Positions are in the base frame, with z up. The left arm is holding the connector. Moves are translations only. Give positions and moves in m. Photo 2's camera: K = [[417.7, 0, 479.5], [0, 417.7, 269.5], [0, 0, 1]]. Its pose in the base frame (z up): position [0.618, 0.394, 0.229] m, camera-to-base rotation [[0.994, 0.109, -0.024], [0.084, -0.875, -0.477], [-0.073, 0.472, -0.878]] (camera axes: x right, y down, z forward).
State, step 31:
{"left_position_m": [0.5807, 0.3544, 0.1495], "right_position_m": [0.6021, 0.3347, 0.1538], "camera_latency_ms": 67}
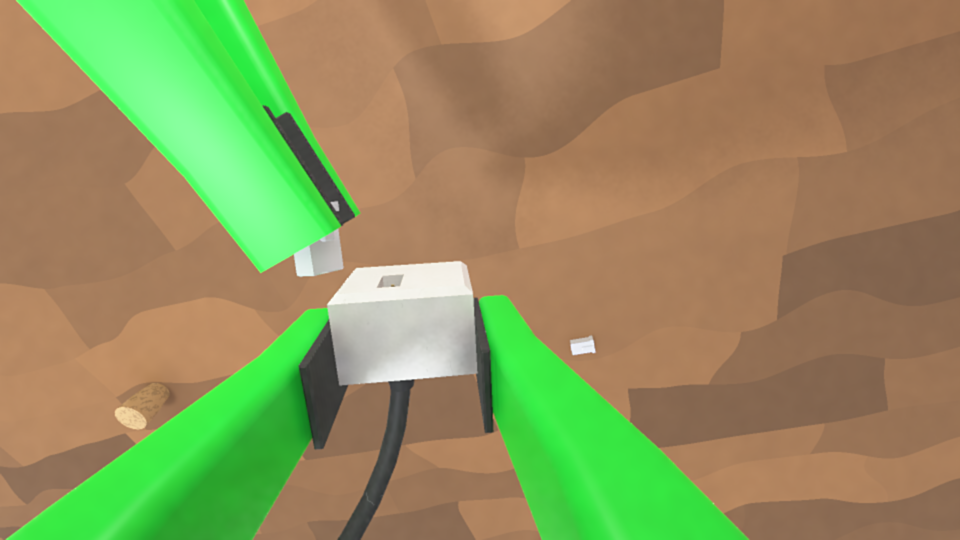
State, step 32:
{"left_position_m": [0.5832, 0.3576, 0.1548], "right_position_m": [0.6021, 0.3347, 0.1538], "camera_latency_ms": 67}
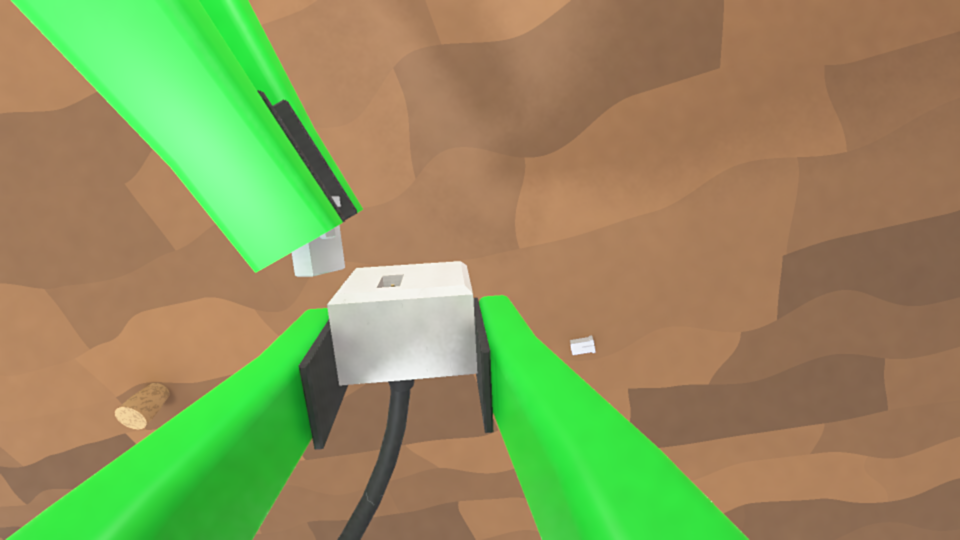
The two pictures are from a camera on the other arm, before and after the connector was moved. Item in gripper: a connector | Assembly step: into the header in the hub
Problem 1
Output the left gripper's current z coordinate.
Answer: 0.1548 m

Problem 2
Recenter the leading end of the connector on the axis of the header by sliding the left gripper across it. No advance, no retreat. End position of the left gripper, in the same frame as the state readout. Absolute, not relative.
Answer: [0.5959, 0.3585, 0.1505]
